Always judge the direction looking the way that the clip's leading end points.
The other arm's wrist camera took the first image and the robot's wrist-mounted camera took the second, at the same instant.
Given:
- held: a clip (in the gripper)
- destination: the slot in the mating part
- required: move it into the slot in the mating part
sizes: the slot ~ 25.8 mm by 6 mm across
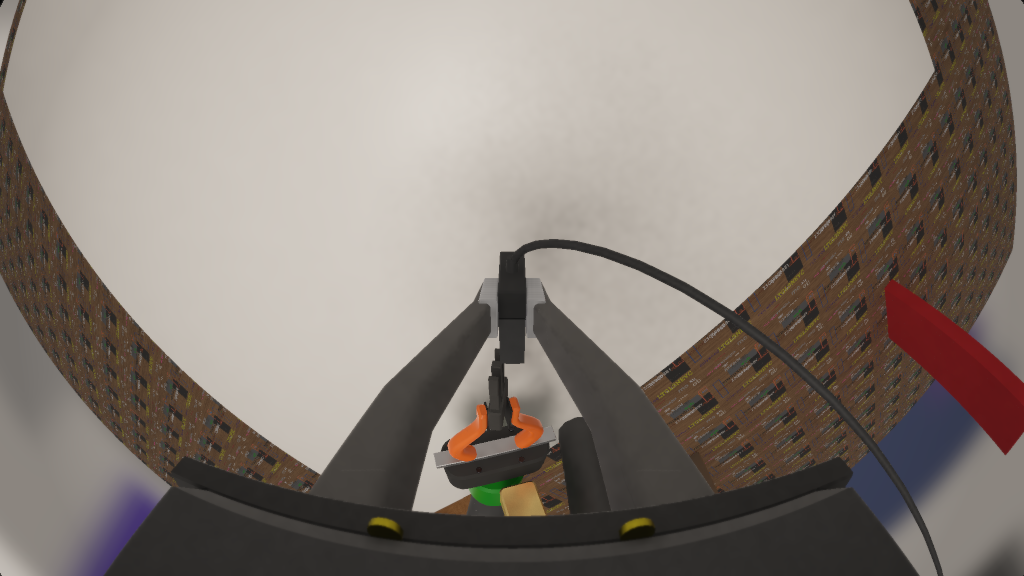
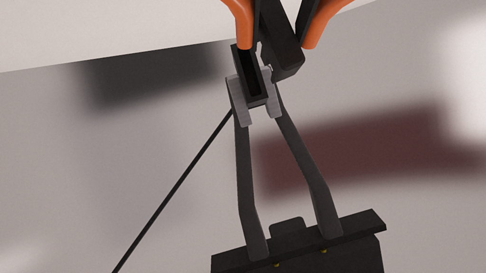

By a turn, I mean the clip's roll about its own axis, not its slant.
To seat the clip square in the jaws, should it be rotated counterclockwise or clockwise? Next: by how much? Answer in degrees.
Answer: 24° clockwise
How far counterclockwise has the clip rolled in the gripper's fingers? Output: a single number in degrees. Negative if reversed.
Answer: 24
